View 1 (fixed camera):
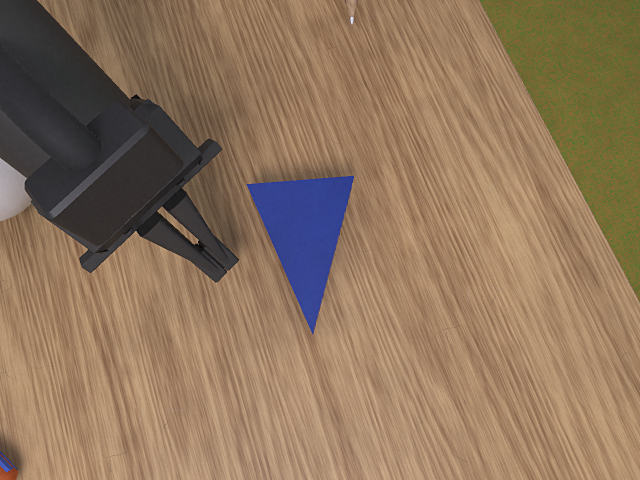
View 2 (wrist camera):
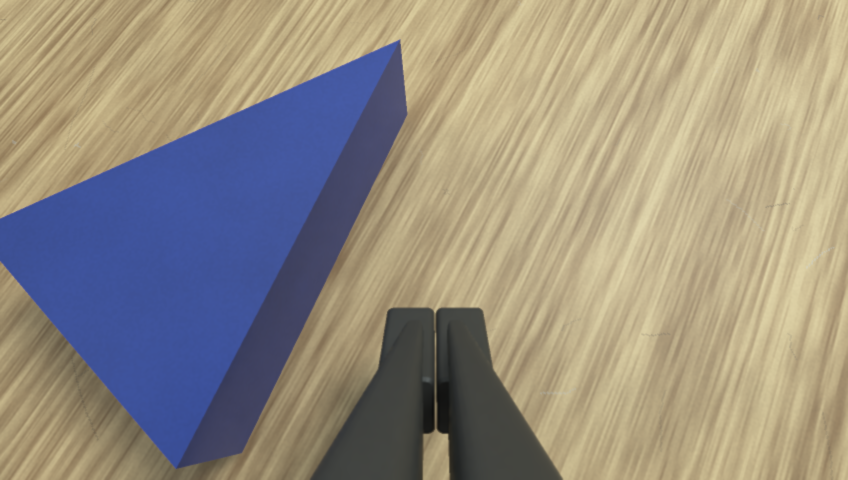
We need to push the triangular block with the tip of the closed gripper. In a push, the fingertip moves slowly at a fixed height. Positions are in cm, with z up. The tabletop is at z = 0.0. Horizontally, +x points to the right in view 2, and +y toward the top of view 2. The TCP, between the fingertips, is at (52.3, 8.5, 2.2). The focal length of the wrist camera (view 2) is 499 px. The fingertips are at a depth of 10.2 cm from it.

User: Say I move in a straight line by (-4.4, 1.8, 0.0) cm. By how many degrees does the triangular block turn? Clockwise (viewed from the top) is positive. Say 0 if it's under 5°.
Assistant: 0

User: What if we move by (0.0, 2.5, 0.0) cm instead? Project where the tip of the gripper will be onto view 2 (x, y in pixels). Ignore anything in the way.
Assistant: (434, 215)
